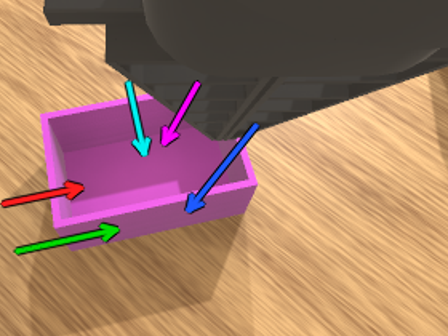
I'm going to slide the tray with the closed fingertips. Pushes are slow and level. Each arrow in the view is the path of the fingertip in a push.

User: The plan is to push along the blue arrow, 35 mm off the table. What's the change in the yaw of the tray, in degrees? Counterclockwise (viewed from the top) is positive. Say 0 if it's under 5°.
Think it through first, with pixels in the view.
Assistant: The push goes from (255, 125) to (189, 209).
In the view, it goes mostly down.
The center of mass is at (147, 169). Projected to the push's height, it's at (146, 159).
The push's line passes right of the center of mass.
Pushing down, right of the center of mass, turns it clockwise.
Answer: -36
